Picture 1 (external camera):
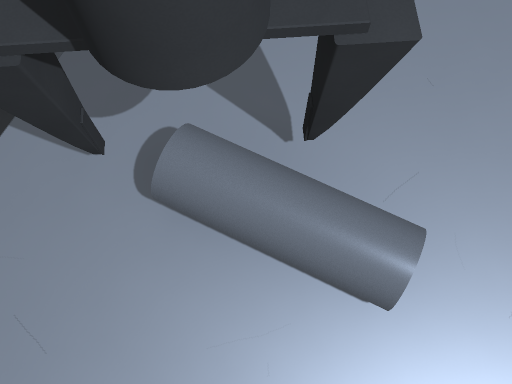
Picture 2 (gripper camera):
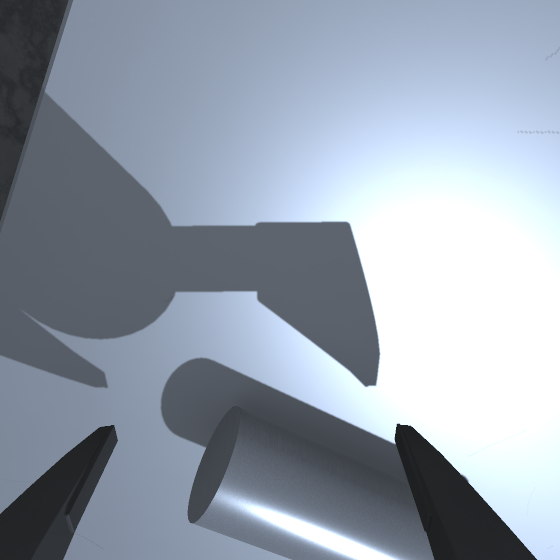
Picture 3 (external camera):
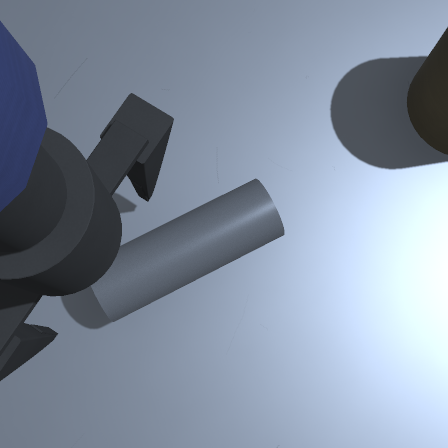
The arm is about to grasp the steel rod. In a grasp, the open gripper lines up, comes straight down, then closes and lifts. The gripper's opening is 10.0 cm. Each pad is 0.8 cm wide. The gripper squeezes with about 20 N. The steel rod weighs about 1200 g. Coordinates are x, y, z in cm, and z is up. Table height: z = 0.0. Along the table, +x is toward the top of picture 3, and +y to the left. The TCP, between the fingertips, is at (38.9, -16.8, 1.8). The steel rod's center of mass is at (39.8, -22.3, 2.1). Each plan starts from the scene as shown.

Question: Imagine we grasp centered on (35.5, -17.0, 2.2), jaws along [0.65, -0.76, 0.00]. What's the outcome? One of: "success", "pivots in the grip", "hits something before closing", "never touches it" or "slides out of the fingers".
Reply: hits something before closing

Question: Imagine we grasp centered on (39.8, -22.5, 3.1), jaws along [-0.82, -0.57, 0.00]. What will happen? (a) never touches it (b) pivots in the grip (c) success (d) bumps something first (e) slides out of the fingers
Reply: e

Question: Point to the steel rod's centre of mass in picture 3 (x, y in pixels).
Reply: (185, 249)
